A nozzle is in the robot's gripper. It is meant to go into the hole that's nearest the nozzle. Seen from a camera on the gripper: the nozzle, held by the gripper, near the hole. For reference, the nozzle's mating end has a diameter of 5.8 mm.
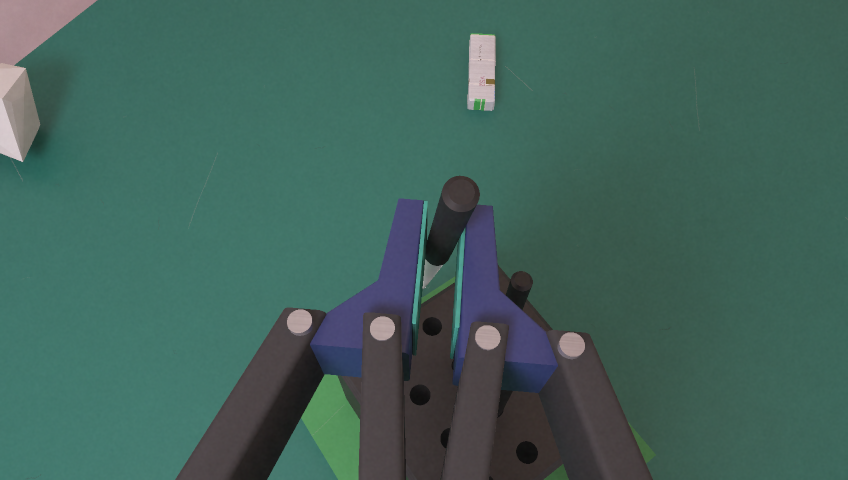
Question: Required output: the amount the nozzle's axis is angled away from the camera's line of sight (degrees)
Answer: 10°
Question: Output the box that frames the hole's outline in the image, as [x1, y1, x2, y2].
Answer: [422, 317, 442, 335]
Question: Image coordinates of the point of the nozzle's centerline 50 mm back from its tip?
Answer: (436, 254)
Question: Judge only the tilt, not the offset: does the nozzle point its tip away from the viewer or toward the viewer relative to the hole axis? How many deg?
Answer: Away, 15°
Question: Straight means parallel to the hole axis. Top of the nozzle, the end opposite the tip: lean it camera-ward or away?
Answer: Away
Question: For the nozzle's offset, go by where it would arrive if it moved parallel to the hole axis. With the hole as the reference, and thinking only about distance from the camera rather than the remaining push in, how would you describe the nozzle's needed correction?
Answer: Closer to the camera
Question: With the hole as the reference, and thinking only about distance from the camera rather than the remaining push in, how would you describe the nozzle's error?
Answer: Further from the camera than the target
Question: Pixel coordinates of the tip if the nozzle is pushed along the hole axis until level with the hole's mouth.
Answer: (422, 316)
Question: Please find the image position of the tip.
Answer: (423, 286)
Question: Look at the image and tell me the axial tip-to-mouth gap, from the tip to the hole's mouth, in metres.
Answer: 0.0260 m
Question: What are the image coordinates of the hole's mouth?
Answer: (432, 326)
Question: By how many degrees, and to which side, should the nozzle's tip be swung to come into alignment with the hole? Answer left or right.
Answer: 4 degrees, right
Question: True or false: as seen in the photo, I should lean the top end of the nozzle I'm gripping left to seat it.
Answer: True
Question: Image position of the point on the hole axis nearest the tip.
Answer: (434, 297)
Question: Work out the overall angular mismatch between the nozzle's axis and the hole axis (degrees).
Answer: 16°
